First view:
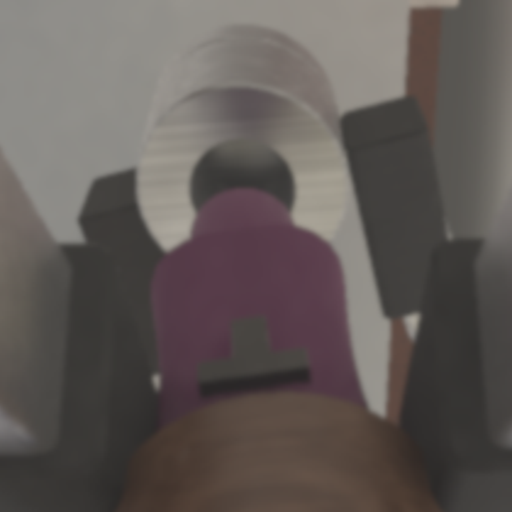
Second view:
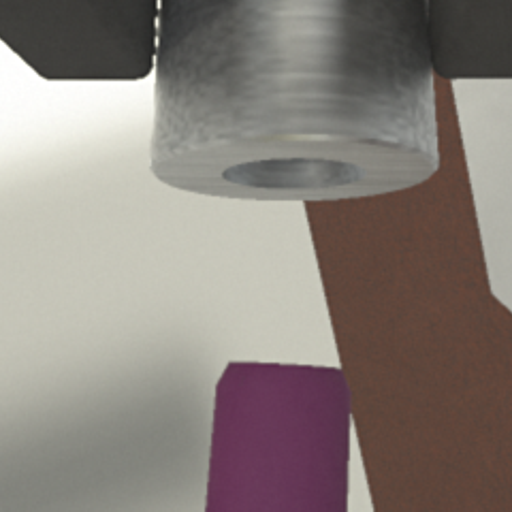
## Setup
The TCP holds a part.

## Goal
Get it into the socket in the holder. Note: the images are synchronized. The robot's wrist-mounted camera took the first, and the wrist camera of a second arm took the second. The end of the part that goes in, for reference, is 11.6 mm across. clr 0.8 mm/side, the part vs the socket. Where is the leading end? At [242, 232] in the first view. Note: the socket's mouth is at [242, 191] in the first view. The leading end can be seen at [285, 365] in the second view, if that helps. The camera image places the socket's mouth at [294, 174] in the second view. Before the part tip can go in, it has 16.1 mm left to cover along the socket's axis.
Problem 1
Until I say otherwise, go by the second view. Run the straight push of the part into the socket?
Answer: No. Tilt the part's tail end 4° to the right, pivoting on its leading end. Shift the part 0.9 mm to the right and 2.2 mm toward the viewer. Then push it straight in.
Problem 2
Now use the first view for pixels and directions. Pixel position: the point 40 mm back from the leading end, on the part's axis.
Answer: [267, 452]
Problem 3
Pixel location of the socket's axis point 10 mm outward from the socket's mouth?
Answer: [241, 227]
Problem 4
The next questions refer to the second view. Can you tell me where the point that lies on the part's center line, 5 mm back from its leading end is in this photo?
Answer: [281, 428]
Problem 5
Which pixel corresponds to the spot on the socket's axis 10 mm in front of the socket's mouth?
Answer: [295, 289]
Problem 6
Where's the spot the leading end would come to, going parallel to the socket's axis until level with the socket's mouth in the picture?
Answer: [284, 180]
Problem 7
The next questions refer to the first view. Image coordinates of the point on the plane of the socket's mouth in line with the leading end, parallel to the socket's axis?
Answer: [245, 173]
